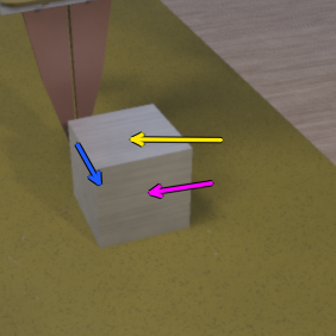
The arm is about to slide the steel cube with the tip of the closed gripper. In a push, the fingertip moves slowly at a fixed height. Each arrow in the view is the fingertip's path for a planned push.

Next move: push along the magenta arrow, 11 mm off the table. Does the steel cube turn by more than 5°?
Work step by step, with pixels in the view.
The push goes from [211, 183] to [150, 192].
In the view, it goes mostly left.
The center of mass is at [127, 173]. Projected to the push's height, it's at [128, 197].
The push's line passes through the center of mass.
Pushing left, through the center of mass, slides it with almost no turn.
Answer: No
